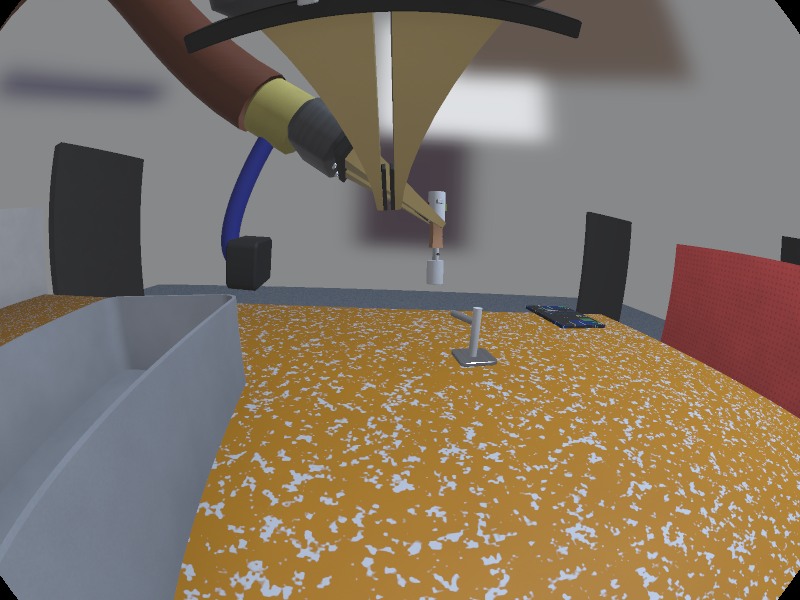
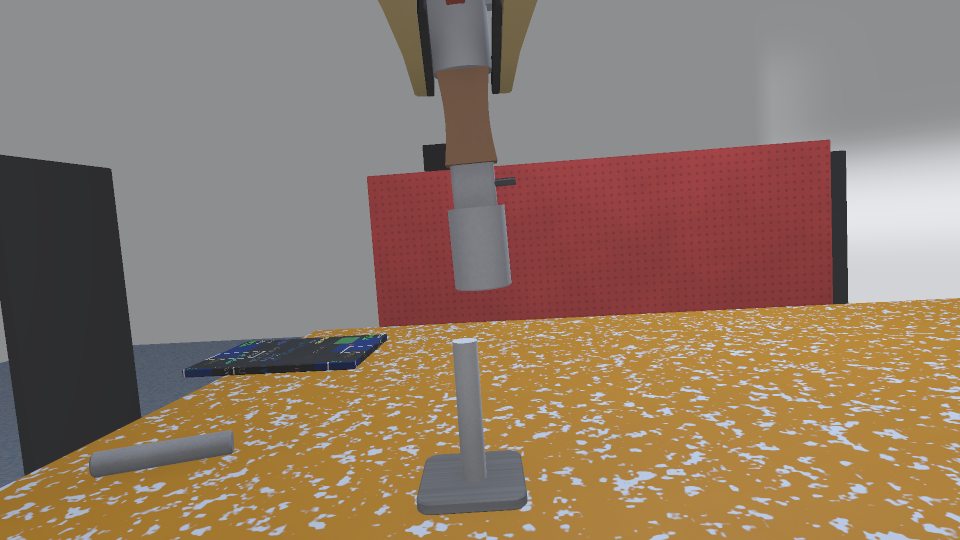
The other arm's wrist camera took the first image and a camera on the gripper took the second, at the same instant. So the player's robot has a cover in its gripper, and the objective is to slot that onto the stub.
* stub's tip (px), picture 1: (477, 307)
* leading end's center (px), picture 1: (434, 283)
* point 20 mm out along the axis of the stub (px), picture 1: (480, 284)
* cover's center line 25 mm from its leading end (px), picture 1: (435, 250)
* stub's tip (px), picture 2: (464, 340)
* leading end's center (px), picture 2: (483, 286)
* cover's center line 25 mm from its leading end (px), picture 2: (472, 173)
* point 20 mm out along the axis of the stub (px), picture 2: (459, 273)
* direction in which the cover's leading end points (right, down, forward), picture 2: [0.10, 0.99, 0.10]
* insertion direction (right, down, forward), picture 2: [0.07, 0.99, 0.08]
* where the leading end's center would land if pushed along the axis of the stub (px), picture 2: (489, 375)
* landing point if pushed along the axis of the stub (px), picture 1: (432, 309)
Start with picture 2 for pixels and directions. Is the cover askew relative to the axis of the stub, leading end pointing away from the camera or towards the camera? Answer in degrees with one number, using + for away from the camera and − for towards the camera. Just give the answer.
1
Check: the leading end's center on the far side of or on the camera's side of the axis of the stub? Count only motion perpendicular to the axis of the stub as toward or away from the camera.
camera's side
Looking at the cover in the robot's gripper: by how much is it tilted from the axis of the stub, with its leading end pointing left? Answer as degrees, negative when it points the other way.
-2
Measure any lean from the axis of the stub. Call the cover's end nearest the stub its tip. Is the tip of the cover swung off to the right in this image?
Yes.
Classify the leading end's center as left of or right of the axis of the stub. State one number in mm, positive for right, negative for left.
5.8
